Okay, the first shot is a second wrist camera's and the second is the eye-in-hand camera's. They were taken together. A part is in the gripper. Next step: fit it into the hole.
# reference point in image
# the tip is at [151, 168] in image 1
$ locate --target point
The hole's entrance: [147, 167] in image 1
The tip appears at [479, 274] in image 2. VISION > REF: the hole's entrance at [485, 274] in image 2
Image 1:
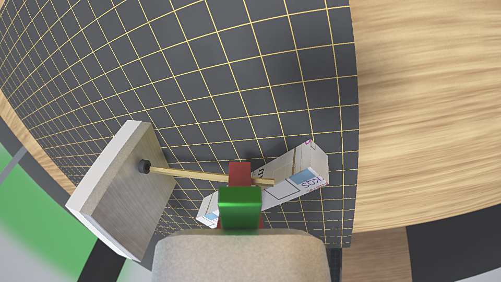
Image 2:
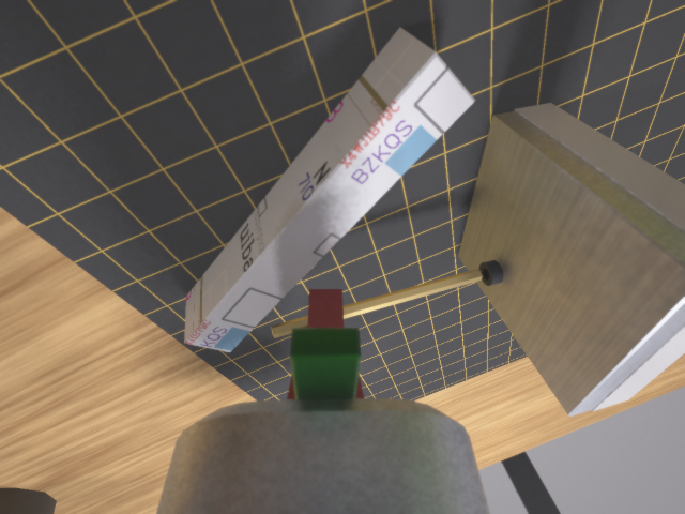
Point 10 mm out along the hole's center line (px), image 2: [462, 280]
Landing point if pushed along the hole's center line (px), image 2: [486, 272]
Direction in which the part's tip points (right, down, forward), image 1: [-0.98, -0.06, 0.21]
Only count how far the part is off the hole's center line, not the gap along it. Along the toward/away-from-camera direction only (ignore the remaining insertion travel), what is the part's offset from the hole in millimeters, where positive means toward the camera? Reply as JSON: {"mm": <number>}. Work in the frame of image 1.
{"mm": -0.8}
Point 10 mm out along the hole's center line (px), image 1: [159, 169]
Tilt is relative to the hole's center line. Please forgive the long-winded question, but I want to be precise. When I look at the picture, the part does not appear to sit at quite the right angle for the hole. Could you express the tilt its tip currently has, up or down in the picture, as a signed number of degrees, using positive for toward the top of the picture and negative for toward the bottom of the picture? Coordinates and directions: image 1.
-2°
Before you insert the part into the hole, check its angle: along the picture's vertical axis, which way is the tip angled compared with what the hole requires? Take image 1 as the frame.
Down
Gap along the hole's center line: 0.0029 m
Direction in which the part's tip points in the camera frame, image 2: [0.96, -0.25, 0.11]
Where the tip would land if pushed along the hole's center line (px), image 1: [147, 168]
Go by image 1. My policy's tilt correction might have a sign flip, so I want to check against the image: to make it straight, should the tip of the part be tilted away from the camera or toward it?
The tip should be tilted toward the camera.
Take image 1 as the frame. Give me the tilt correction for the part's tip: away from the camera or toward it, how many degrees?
Toward the camera, 2°
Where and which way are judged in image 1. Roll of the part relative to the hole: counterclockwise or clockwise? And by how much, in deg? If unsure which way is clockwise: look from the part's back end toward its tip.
Unclear from this view: probably between 22° clockwise and 12° counterclockwise. I'd look again from closer, or from another side.
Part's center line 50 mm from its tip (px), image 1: [219, 177]
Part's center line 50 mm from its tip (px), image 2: [357, 308]
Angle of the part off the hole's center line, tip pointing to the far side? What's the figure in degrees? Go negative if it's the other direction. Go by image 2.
-2
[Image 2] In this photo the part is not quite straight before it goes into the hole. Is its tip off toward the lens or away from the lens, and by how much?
Toward the lens, 2°
